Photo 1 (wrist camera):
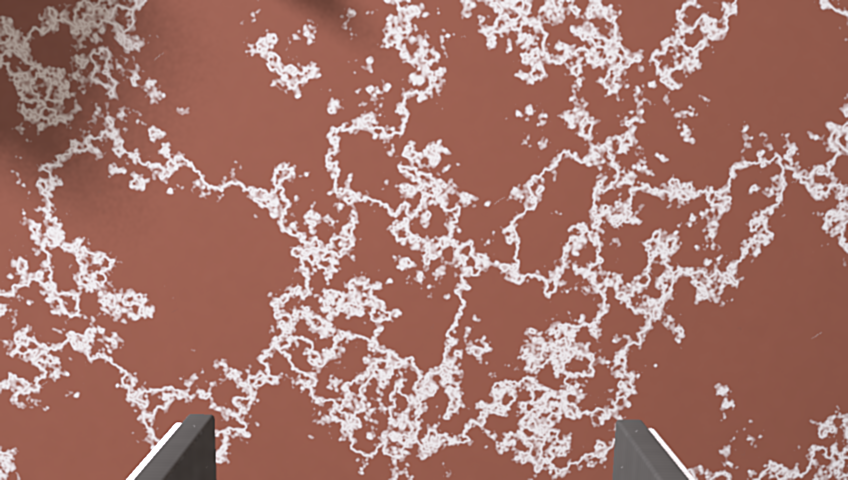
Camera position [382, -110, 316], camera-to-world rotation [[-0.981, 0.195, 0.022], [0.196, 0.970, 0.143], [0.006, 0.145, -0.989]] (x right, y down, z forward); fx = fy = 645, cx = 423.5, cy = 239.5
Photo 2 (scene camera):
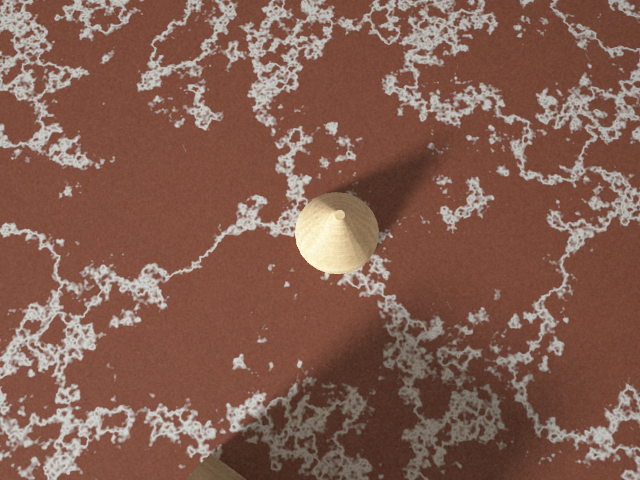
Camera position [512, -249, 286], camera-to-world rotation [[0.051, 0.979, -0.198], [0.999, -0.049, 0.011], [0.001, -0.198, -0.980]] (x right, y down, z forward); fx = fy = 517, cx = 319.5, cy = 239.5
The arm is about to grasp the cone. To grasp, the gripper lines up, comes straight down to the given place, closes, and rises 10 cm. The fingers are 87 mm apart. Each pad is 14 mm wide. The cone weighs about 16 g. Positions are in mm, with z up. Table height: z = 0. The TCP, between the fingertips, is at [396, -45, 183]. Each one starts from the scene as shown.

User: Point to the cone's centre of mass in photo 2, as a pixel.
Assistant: [337, 228]

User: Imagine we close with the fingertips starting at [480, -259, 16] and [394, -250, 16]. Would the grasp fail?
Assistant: Yes

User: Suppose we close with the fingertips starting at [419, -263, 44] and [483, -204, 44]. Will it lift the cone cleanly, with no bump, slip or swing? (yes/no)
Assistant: no
